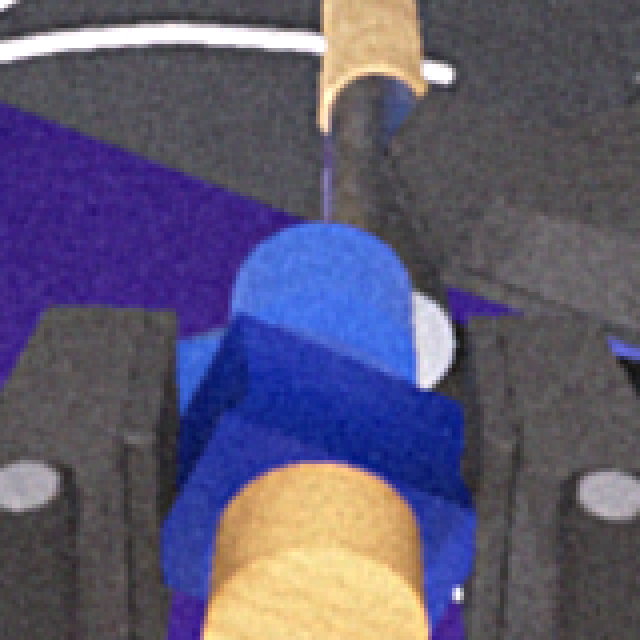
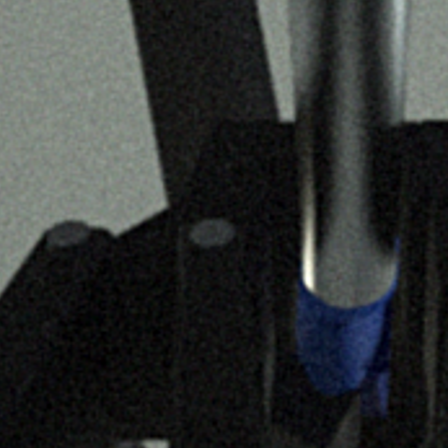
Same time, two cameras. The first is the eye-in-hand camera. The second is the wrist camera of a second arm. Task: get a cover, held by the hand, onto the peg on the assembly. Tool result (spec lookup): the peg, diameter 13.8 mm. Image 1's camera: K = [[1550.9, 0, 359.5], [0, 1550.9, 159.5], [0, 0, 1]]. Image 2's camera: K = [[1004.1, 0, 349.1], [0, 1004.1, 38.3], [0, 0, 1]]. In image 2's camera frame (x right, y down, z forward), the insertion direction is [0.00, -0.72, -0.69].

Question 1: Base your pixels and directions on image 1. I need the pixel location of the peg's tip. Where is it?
(387, 345)
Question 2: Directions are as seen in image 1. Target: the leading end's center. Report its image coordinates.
(323, 300)
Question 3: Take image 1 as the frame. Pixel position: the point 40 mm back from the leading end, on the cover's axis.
(318, 555)
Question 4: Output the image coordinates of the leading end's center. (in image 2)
(340, 220)
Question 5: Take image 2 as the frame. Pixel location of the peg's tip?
(349, 266)
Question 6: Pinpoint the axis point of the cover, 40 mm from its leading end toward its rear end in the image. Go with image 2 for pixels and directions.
(341, 351)
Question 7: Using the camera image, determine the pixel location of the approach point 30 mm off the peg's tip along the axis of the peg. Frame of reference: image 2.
(349, 366)
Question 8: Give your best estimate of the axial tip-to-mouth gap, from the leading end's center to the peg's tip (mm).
1 mm
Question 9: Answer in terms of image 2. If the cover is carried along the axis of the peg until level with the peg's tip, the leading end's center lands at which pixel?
(340, 217)
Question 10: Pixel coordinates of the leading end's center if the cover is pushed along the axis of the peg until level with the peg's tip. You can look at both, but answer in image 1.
(323, 298)
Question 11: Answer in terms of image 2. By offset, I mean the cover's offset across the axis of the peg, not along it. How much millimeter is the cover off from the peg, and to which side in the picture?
1 mm to the left
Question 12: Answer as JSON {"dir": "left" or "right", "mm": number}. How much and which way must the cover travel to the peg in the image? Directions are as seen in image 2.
{"dir": "right", "mm": 1}
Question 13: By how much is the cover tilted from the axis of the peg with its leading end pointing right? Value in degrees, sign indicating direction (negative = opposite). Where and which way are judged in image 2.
0
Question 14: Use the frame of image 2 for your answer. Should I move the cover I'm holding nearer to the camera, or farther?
I should move it nearer.
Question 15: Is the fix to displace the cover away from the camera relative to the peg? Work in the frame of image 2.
No
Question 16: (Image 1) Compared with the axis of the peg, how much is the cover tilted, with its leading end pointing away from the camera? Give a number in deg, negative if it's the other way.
0
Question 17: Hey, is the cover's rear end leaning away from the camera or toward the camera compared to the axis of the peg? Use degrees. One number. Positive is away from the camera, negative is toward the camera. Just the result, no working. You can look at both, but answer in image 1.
0
